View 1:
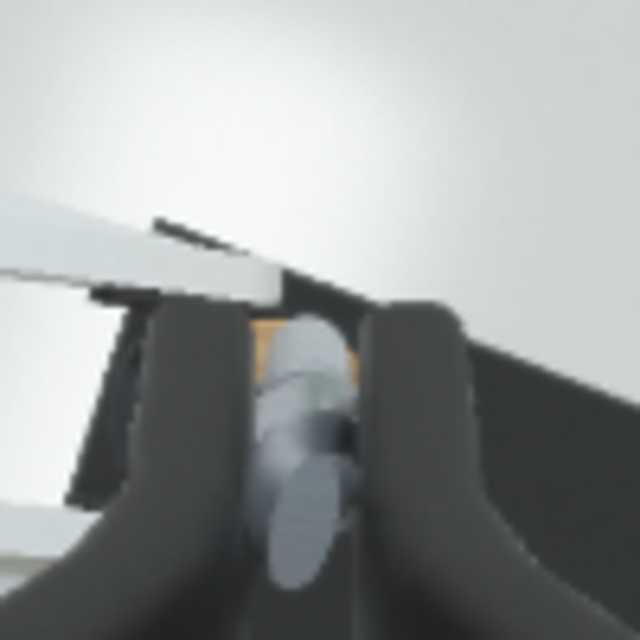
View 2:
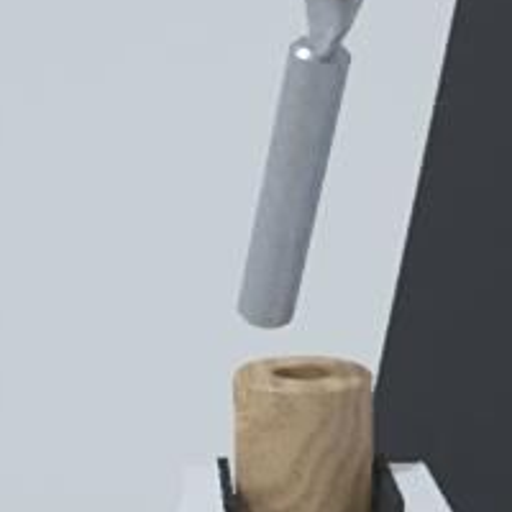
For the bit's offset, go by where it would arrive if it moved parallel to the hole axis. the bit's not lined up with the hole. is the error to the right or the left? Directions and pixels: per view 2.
to the left
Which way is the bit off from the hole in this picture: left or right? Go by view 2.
left
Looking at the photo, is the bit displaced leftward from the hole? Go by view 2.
Yes
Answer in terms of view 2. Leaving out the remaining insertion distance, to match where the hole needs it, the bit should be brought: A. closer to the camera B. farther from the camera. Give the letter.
B
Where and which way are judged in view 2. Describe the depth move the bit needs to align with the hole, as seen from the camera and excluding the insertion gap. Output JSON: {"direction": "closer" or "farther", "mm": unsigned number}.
{"direction": "farther", "mm": 1}
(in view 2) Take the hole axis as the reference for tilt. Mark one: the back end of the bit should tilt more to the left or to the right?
left
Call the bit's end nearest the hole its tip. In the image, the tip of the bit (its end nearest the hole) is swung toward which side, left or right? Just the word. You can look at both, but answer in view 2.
left
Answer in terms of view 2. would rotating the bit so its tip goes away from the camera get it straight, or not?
no
